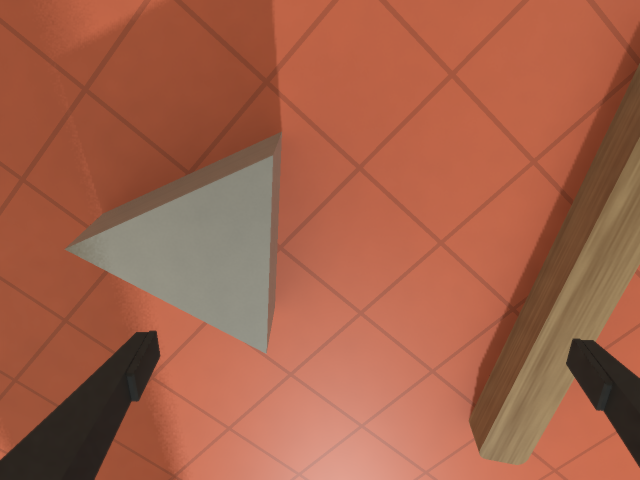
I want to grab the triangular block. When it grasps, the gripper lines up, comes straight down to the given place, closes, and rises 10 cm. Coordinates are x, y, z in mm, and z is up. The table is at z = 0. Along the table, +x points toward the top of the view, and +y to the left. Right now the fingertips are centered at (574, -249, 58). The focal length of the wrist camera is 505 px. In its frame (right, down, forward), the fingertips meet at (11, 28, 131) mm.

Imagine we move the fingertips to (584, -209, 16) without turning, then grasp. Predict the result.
It's held firmly, and lifts cleanly.
